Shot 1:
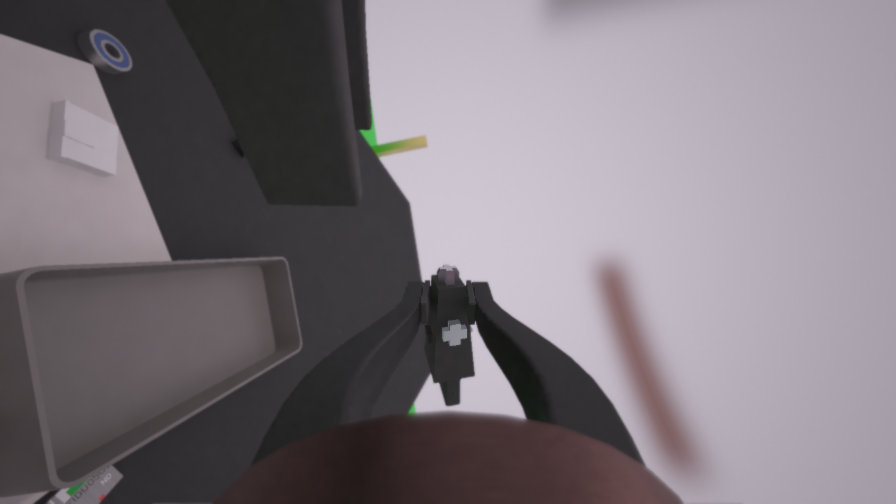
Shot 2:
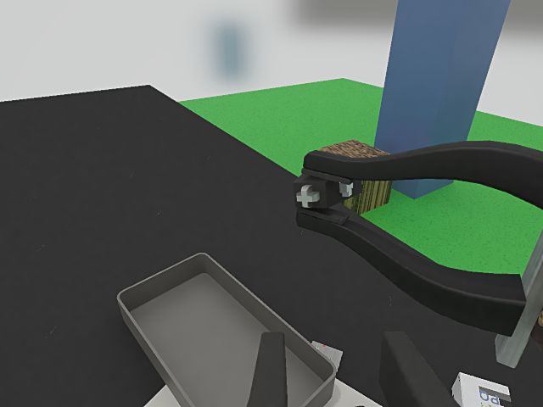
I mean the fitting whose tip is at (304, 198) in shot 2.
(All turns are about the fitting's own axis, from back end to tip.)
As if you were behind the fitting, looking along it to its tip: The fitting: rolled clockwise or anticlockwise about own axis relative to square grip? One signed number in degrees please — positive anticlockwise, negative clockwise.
-13.7
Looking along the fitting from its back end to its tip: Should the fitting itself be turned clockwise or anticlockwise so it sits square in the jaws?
Anticlockwise
